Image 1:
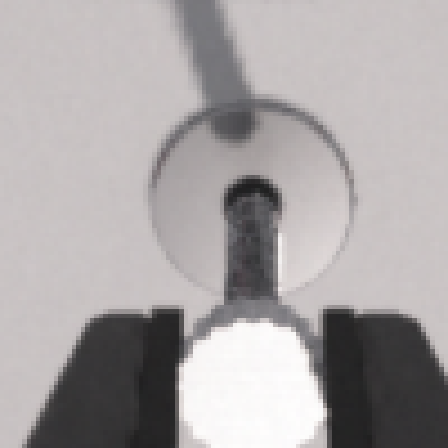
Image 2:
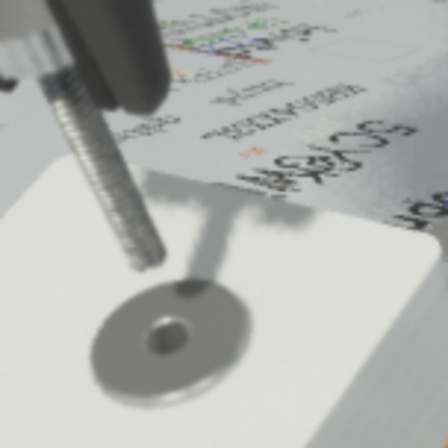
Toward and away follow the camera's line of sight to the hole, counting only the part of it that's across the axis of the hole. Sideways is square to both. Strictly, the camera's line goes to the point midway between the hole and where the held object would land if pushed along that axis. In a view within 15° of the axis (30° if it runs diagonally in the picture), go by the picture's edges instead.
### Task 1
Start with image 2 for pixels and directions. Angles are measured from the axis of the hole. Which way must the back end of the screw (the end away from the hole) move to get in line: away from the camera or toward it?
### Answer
Away from the camera
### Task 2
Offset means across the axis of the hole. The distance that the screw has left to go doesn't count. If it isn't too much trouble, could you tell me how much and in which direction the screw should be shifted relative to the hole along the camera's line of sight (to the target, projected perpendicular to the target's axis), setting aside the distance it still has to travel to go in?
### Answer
1 mm toward the camera
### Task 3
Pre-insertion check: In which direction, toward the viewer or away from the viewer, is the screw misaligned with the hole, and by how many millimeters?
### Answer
Away from the viewer, 1 mm
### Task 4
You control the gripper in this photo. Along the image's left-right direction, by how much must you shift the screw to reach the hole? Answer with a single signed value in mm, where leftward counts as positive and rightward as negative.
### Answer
+1 mm
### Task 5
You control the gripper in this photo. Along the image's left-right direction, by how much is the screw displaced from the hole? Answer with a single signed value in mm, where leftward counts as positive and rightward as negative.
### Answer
-1 mm
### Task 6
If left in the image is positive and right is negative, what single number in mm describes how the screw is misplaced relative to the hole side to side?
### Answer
-1 mm
